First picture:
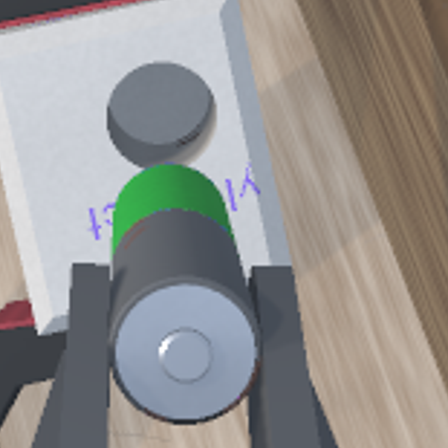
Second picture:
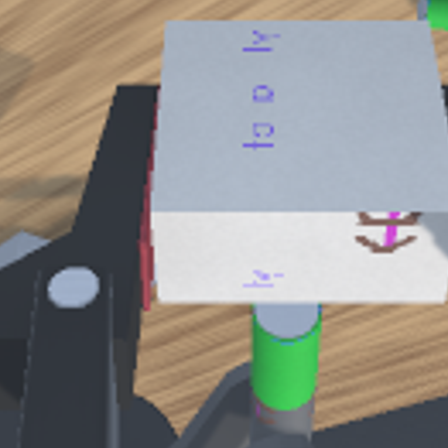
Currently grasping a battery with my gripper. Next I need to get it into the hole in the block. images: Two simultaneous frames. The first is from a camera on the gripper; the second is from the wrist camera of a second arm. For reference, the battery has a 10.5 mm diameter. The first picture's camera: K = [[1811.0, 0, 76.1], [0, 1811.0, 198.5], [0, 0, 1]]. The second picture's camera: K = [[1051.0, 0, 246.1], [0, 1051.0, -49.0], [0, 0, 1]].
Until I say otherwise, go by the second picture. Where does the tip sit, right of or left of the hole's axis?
left
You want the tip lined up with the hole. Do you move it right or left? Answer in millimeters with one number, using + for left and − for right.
-5.0
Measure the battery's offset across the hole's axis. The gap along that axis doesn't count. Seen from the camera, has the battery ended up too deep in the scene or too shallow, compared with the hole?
Too shallow
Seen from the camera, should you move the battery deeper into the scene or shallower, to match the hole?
Deeper
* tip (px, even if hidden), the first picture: [169, 219]
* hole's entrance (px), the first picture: [161, 117]
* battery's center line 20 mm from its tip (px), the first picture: [175, 270]
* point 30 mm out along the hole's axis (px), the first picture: [168, 167]
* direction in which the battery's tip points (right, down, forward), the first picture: [0.03, -0.19, 0.98]
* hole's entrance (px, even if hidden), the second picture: [331, 185]
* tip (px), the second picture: [286, 307]
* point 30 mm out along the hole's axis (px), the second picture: [320, 310]
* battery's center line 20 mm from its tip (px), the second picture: [283, 376]
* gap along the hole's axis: 27.7 mm
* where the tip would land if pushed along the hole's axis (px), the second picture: [292, 191]
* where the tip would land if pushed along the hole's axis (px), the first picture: [163, 165]
